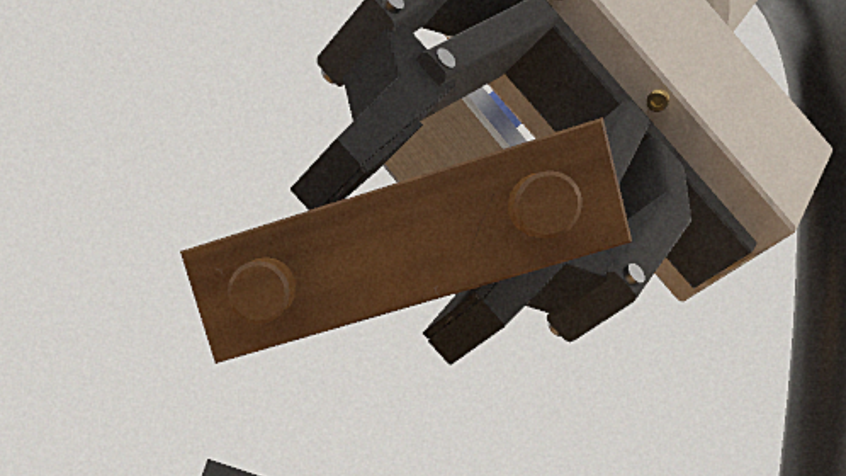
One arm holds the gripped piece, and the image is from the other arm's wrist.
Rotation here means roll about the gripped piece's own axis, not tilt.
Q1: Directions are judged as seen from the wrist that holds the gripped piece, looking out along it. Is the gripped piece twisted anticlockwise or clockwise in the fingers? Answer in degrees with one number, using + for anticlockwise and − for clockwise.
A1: 26
